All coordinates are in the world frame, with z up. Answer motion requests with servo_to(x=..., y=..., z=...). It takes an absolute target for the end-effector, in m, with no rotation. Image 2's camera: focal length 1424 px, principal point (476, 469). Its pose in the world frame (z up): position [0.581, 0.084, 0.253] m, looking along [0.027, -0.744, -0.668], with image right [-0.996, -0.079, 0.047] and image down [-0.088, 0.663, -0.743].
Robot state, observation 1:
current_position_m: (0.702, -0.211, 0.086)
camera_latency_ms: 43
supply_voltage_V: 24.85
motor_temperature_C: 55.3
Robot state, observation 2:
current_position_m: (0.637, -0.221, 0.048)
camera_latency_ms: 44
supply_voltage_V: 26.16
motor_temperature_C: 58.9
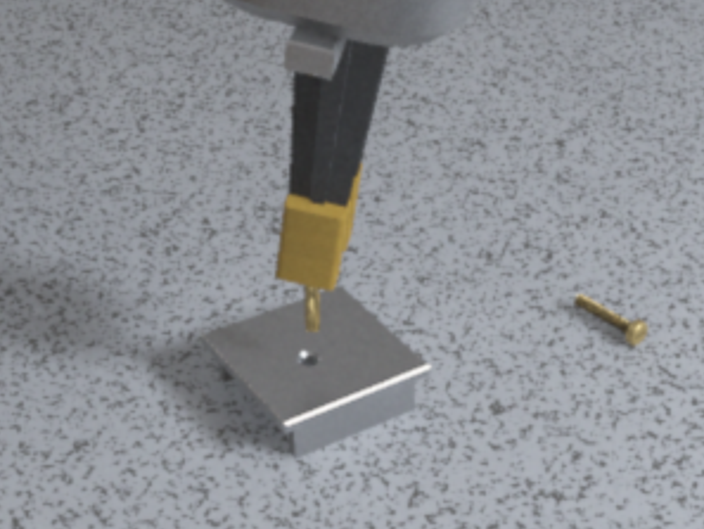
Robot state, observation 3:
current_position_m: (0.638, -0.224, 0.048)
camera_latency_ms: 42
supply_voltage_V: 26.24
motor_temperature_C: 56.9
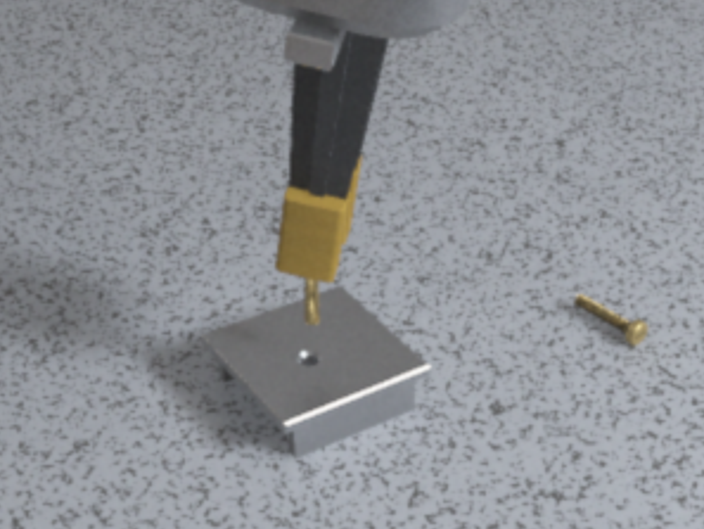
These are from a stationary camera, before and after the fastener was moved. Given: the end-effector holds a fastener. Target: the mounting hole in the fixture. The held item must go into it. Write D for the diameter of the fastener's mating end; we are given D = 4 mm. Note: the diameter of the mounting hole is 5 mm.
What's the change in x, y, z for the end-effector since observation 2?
(0.001, -0.003, 0.000)
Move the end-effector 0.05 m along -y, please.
servo_to(x=0.638, y=-0.274, z=0.048)
